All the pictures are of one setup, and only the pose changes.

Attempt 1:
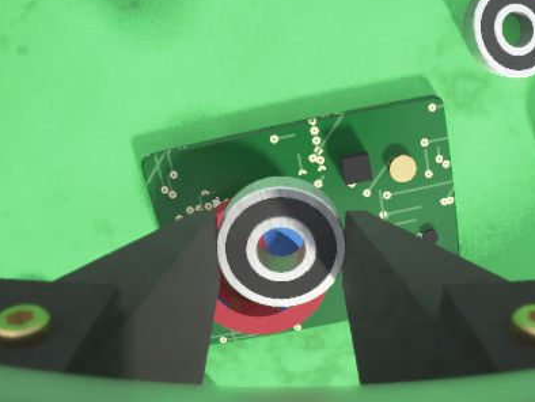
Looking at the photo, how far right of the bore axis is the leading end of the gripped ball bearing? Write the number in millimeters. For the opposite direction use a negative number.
4.8

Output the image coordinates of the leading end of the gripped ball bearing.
[281, 235]

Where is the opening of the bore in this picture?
[257, 273]

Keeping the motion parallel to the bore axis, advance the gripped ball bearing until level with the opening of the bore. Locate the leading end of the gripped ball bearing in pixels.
[281, 205]

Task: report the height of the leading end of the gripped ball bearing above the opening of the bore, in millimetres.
18.7

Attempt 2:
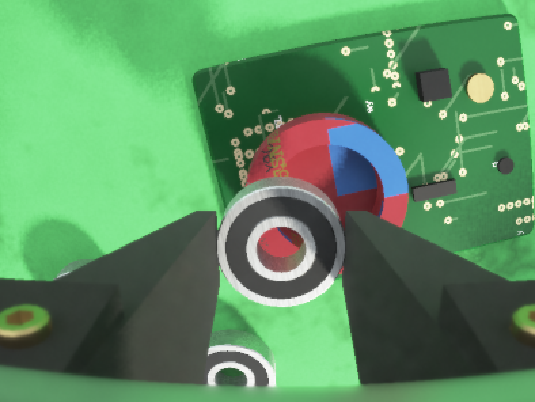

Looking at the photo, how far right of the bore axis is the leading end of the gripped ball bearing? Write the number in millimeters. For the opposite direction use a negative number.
-10.8

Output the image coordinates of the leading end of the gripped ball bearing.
[281, 235]

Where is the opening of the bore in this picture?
[327, 201]

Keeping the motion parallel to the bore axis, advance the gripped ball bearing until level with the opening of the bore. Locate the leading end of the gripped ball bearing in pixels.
[280, 217]

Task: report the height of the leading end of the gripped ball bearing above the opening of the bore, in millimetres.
10.4

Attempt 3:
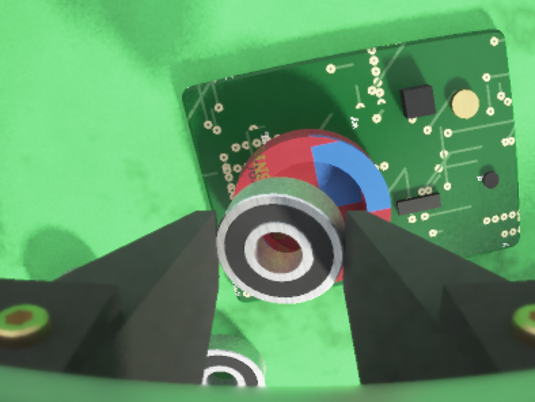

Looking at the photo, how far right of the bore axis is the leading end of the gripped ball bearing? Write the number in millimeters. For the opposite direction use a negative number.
-6.0

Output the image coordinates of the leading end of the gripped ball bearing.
[284, 233]

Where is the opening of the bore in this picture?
[311, 215]

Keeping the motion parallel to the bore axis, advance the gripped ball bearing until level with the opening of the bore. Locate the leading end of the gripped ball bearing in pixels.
[284, 209]

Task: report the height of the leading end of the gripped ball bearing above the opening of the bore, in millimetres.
13.2

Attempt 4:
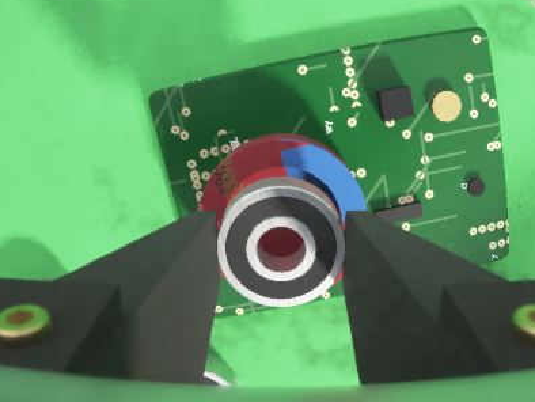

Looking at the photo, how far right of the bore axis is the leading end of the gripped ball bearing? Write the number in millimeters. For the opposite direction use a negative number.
-0.3

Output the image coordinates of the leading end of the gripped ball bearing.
[281, 235]

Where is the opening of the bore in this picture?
[282, 225]

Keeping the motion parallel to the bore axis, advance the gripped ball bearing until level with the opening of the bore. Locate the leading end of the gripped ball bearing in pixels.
[281, 224]

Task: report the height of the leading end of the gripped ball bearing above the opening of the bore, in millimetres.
6.5

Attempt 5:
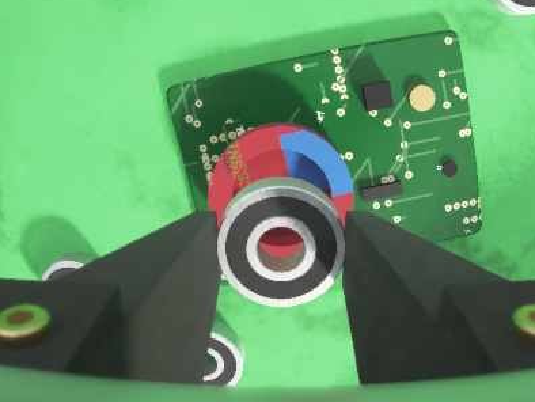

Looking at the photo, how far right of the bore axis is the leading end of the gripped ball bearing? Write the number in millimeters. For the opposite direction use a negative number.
0.0

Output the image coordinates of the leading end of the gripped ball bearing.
[281, 235]

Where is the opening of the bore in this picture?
[281, 199]

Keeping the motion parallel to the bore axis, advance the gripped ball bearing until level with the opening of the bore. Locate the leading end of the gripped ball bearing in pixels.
[281, 199]

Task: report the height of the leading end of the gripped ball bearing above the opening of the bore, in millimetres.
25.1

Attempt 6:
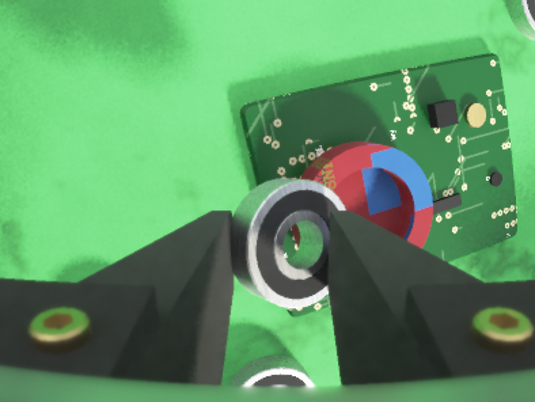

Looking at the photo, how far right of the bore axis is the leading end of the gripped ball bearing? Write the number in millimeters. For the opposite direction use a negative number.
-26.8

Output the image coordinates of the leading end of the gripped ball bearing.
[281, 239]

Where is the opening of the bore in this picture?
[370, 218]

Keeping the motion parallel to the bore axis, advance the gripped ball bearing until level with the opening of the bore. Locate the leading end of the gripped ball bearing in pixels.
[263, 220]

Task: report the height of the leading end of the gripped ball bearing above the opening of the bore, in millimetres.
15.7

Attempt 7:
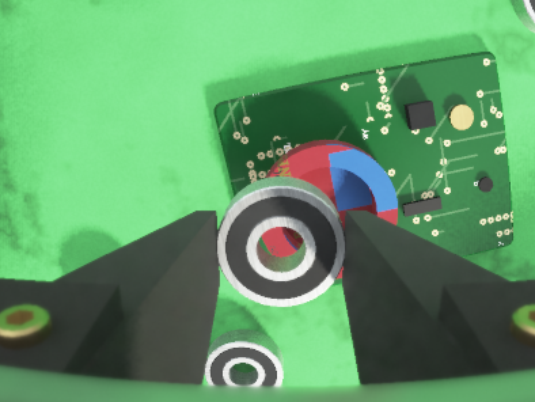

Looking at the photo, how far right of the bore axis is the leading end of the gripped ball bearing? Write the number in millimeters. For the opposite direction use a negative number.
-11.2

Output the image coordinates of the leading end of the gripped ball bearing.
[281, 235]

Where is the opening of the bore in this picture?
[328, 215]

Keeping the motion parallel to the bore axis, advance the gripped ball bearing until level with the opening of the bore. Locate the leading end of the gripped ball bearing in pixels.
[281, 198]

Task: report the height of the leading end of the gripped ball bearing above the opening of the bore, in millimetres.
27.1
